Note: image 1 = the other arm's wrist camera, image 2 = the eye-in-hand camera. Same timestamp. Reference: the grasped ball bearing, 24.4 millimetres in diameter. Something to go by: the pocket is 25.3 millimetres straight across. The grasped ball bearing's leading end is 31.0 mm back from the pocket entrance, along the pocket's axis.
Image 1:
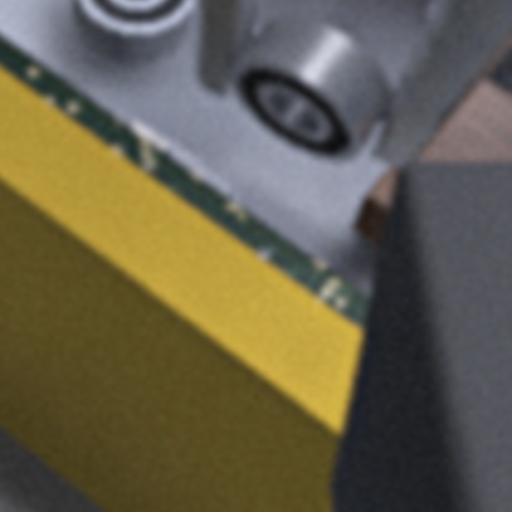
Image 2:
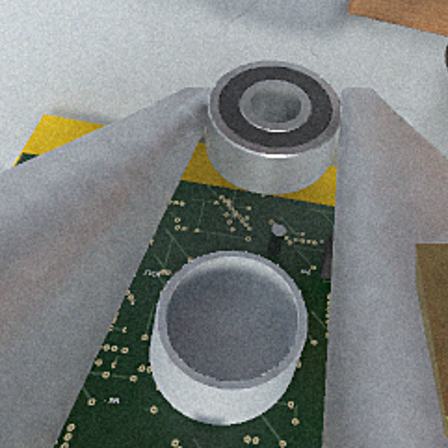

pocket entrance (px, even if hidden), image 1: (182, 200)
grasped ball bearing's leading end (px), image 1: (294, 112)
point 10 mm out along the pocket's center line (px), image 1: (225, 153)
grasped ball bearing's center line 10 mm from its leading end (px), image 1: (327, 66)
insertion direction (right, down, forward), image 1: [-0.64, 0.68, -0.34]
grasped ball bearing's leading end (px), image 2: (270, 141)
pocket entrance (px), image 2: (234, 313)
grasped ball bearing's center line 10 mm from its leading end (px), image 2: (276, 104)
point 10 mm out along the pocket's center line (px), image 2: (242, 281)
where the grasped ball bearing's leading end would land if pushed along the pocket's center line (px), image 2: (244, 247)
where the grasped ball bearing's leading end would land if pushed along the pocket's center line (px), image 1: (174, 246)
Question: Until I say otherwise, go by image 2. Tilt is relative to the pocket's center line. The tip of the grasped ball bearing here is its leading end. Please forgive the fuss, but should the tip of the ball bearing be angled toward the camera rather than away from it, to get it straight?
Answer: Yes
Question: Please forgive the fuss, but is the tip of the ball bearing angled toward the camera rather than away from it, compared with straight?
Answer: No
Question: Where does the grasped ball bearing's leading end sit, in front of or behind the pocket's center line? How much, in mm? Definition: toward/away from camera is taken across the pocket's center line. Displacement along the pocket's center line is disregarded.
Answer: behind, 15.5 mm
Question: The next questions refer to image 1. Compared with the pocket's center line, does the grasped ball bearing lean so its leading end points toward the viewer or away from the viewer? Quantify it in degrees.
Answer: away, 4°
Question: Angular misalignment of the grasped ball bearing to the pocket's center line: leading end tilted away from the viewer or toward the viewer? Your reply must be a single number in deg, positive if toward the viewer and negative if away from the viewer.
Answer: -4
